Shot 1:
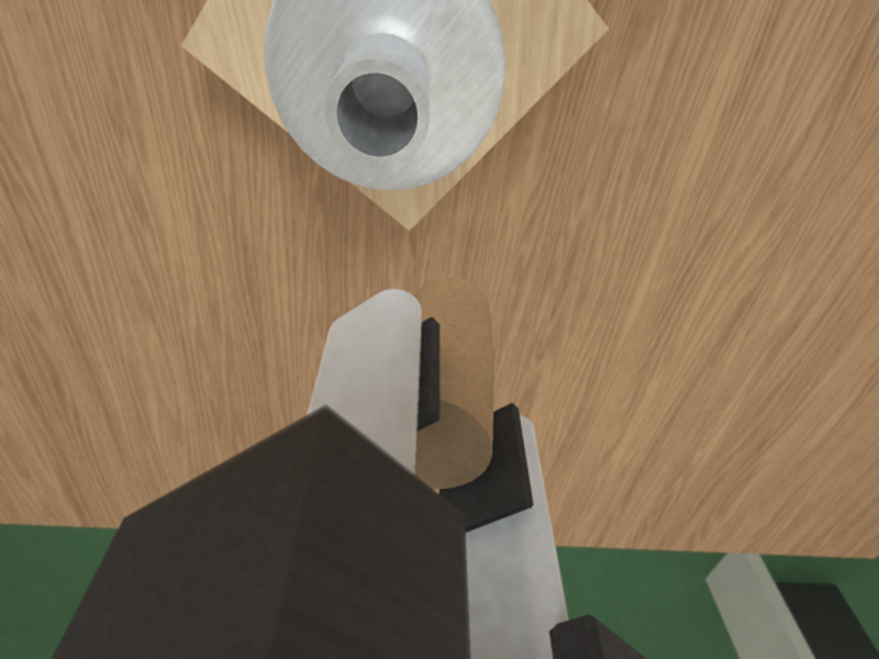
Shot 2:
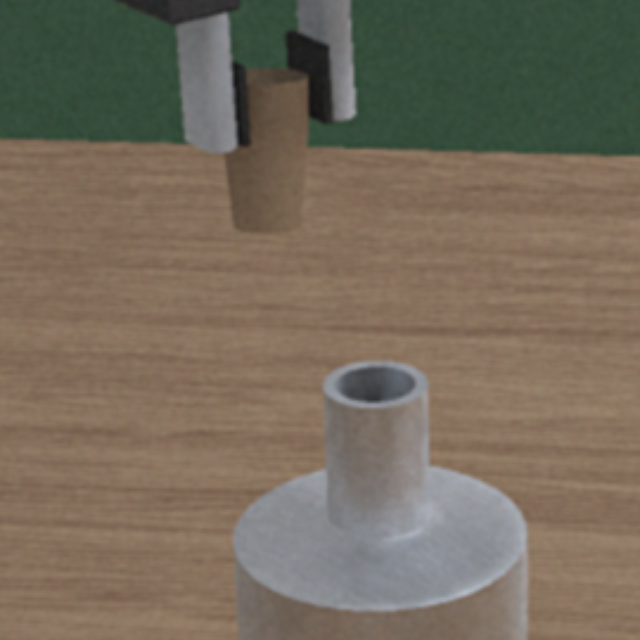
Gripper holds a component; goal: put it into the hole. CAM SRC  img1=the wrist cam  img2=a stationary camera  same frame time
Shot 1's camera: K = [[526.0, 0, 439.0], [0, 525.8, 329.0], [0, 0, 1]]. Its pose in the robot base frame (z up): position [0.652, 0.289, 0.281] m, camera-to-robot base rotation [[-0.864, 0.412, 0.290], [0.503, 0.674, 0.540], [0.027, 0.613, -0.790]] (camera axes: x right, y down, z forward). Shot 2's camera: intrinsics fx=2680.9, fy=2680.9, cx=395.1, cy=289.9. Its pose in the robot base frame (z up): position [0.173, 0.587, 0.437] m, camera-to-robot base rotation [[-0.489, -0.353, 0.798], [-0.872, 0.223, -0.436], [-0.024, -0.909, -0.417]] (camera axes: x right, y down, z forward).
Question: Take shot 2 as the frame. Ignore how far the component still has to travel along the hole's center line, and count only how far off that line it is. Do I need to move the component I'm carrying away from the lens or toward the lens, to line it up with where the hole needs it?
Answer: I need to move it away from the lens.

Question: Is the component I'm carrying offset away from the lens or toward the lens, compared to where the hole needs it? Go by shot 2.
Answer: It's offset toward the lens.

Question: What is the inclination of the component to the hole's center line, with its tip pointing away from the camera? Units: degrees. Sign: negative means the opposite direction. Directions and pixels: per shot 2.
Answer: -9
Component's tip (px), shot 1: (451, 309)
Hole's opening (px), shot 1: (377, 116)
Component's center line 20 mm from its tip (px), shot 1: (436, 378)
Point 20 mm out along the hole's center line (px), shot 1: (371, 144)
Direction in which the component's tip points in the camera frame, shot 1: [0.14, -0.60, 0.79]
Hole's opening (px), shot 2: (375, 384)
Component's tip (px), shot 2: (267, 225)
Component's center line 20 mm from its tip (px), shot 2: (265, 139)
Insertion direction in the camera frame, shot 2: [0.02, 0.91, 0.42]
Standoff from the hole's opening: 48.7 mm
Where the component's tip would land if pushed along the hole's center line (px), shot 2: (276, 416)
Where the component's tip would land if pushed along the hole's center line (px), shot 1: (443, 204)
